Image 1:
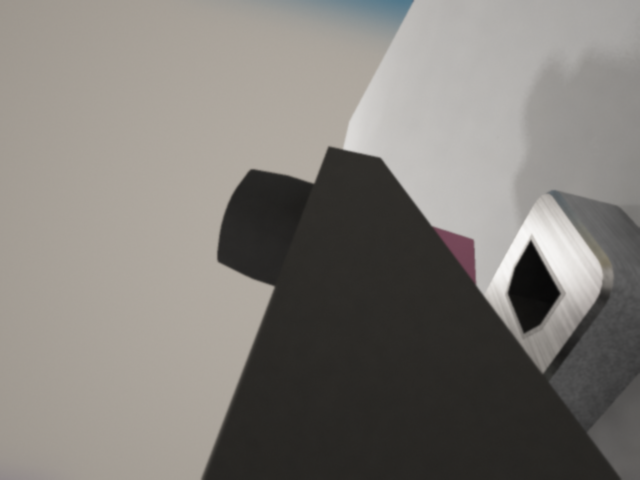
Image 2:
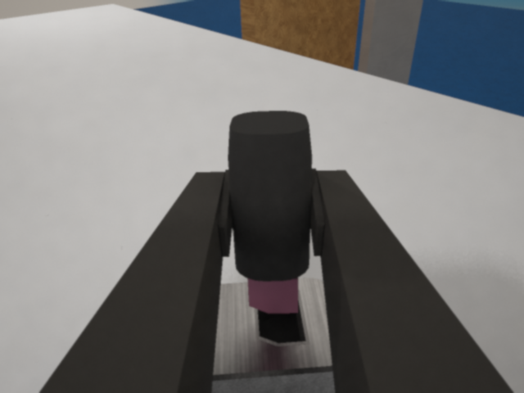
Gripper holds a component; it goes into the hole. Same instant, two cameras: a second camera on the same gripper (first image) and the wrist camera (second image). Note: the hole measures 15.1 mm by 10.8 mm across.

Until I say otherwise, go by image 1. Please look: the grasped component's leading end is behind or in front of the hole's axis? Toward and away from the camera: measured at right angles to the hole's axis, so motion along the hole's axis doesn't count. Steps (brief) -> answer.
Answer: Image 1: leading end at (463, 289), hole at (529, 289)
Image 2: leading end at (272, 291), hole at (279, 316)
Let g be the gap along the axis, d the offset away from image 1's camera, and s the offset downward in image 1
s ≈ 2.5 mm
In image 1 it looks 9.8 mm out along the axis: 0.88 g + 0.47 d - 0.01 s = 9.8
In image 2 it looks -1.5 mm across the axis (right is positive): -0.64 d - 0.77 s = -1.5
Solving: g = 11.5 mm, d = -0.7 mm
Final answer: In front
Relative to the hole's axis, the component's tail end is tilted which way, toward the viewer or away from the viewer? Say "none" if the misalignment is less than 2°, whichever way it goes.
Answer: Away
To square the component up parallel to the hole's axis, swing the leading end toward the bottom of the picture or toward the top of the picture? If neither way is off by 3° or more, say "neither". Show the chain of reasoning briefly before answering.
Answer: Leading end at (463, 289)
30 mm back along its center line: (290, 232)
If it were straight, that would be at (284, 248)
The difference has a component of 16.2 px toward the top of the picture
At about 6.13 px/mm, that's 16.2 / 6.13 = 2.6 mm
Its tail end leans asin(2.6 / 30) = 5° that way, so its leading end points toward the bottom of the picture
Final answer: Up
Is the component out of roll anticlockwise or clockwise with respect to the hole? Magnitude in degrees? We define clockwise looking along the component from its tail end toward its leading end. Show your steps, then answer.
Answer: Across its leading end, its midline runs from (451, 310) to (476, 266)
Matched to the hole, that would run from (451, 312) to (476, 264)
So it's rolled about 5° clockwise
Final answer: Clockwise, 5°
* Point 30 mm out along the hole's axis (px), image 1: (356, 249)
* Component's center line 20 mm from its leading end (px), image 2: (271, 213)
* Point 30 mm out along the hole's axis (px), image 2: (279, 221)
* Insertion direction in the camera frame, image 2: [0.03, 0.82, 0.56]
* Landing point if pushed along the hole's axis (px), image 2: (273, 323)
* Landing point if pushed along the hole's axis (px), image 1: (528, 304)
